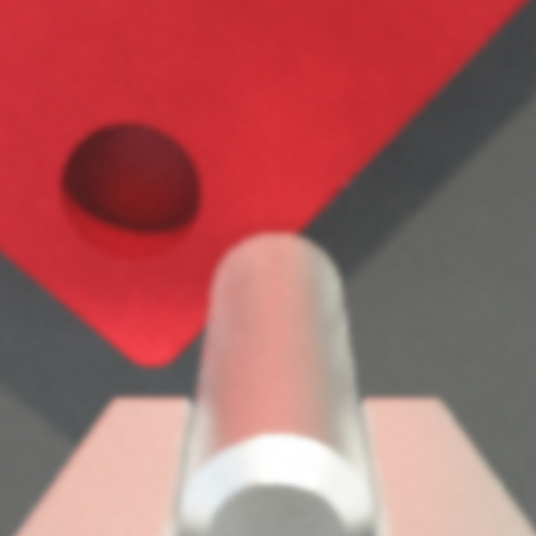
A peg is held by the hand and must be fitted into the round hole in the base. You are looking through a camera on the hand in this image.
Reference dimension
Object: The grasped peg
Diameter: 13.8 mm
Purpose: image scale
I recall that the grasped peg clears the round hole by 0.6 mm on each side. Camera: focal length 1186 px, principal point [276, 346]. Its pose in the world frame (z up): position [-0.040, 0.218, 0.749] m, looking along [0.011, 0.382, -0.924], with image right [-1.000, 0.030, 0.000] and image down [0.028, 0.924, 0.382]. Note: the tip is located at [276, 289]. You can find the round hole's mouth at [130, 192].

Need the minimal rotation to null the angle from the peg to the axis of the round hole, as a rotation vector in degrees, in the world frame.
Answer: [0, 0, 0]
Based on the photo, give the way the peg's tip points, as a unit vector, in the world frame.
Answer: [0.00, 0.00, -1.00]
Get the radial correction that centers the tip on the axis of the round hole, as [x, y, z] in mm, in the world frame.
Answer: [15.1, -11.3, 0.0]
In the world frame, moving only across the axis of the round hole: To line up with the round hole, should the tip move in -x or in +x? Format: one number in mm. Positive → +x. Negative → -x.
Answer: 15.1
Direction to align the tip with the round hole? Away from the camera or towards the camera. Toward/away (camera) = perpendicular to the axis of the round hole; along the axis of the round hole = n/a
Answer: Towards
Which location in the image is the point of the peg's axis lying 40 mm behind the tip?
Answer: [276, 462]
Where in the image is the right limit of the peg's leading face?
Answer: [320, 297]
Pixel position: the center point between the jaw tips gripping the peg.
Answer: [276, 425]
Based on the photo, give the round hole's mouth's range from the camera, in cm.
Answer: 12.8 cm
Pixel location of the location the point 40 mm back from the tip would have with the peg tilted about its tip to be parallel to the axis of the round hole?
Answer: [276, 462]
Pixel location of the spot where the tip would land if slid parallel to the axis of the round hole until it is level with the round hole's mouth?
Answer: [276, 288]
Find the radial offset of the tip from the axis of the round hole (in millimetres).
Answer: 18.9 mm
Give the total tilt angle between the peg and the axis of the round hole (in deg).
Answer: 0.0 deg
